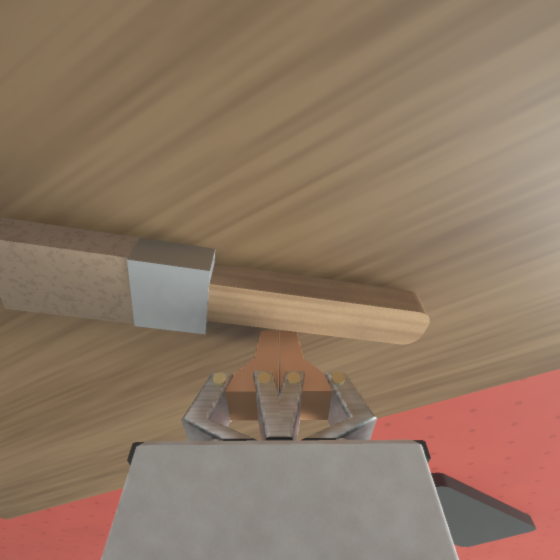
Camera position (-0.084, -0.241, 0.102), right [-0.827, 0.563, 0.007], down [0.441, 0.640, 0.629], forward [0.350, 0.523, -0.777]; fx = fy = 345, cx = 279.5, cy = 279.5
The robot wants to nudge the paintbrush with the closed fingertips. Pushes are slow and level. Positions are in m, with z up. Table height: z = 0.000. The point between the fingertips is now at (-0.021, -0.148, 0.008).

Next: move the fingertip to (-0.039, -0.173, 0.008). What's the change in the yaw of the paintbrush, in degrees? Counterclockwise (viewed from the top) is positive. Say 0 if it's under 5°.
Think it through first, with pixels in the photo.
The push goes from (278, 346) to (281, 291).
In the photo, it goes mostly up.
The center of mass is at (205, 291).
The push's line passes right of the center of mass.
Pushing up, right of the center of mass, turns it counterclockwise.
Answer: 20
